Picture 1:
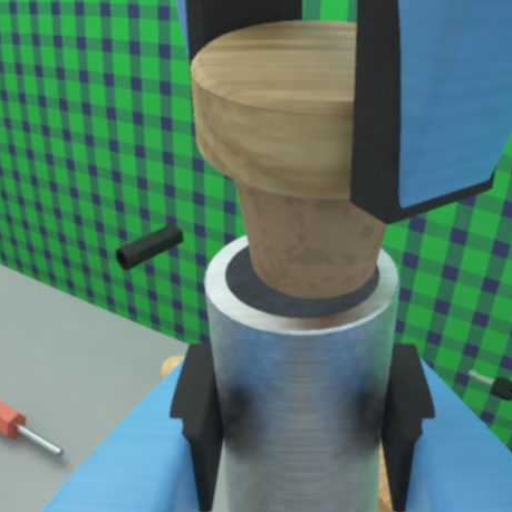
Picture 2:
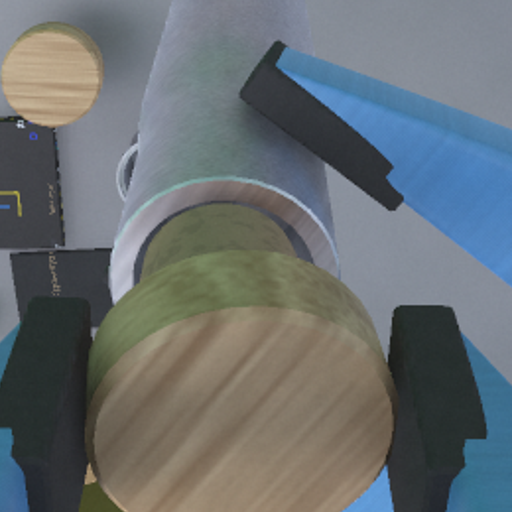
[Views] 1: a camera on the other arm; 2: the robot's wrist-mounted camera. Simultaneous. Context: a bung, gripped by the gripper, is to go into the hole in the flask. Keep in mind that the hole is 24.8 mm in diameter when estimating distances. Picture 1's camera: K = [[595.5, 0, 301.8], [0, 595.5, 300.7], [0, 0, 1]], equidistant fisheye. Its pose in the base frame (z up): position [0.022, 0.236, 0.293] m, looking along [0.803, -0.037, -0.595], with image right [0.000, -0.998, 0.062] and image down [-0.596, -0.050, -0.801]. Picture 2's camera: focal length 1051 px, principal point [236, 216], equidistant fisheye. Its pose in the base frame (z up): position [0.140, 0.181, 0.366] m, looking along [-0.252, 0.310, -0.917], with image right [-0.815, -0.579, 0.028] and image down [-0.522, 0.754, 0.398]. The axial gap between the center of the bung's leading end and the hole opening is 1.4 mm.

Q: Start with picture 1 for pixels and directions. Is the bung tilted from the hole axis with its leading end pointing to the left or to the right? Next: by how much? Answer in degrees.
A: Left, 0.9°

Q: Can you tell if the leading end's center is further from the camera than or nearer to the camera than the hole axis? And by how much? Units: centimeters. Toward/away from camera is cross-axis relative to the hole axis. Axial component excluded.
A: Further, 0.2 cm

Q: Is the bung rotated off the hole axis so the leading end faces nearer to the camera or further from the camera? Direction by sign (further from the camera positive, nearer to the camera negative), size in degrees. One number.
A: 7.1

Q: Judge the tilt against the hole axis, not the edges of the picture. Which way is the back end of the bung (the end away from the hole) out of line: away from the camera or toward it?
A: Toward it

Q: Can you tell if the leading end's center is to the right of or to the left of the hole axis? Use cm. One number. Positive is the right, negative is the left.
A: 0.2
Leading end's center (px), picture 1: [314, 256]
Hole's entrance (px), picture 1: [302, 270]
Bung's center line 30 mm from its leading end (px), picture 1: [319, 81]
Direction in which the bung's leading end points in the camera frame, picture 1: [-0.01, 0.73, 0.68]
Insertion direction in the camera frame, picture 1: [0.00, 0.81, 0.59]
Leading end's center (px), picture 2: [219, 270]
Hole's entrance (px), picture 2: [224, 284]
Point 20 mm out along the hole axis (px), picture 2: [220, 368]
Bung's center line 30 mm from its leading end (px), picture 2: [241, 418]
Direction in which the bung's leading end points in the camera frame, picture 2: [-0.09, -0.49, 0.87]
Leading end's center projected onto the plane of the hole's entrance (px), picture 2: [219, 265]
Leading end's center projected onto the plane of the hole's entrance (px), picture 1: [314, 263]

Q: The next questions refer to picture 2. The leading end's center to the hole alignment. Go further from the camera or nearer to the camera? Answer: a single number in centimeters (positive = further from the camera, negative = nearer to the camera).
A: 0.3

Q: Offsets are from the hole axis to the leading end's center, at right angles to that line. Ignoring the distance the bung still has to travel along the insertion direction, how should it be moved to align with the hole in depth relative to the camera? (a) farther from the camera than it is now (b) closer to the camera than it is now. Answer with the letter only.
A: a
